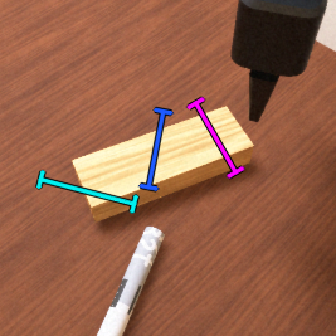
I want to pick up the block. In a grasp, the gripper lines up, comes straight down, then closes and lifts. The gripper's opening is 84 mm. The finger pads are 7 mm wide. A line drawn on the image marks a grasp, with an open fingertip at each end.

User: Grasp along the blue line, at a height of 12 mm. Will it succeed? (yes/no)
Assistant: no
